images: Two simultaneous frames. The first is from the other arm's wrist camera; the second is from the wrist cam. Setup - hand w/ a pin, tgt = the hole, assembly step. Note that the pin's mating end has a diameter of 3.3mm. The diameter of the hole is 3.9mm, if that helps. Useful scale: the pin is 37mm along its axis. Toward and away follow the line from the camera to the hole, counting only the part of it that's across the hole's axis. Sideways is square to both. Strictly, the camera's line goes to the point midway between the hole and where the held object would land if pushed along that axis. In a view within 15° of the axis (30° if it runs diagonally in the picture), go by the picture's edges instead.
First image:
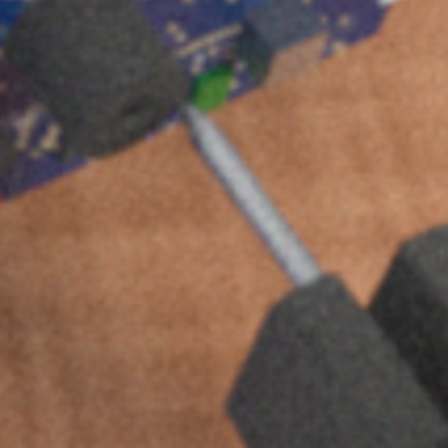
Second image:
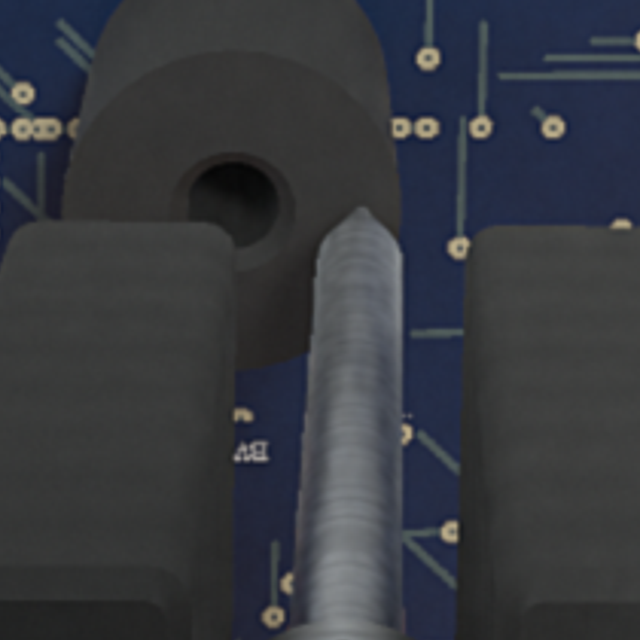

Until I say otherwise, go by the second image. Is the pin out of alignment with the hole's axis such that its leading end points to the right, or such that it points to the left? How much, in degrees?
right, 3°
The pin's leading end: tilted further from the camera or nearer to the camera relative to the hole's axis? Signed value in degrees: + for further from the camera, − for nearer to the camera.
2
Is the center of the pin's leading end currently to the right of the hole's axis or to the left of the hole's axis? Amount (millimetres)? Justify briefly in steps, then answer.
Leading end at (361, 212), hole at (232, 212)
Gap along the axis ≈ 0.2 mm
Pushed straight in, it lands at (360, 210)
Its miss has a component of 128.5 px to the right
Scale that way ≈ 24.32 px/mm
Offset = 128.5 / 24.32 = 5.3 mm
So: right, 5.3 mm
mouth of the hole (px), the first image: (132, 114)
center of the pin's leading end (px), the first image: (176, 96)
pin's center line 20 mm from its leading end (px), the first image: (287, 250)
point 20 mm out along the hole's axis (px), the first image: (249, 269)
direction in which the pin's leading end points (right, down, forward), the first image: [-0.43, -0.71, 0.56]
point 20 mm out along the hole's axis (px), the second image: (219, 467)
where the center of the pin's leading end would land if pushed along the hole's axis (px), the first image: (175, 95)
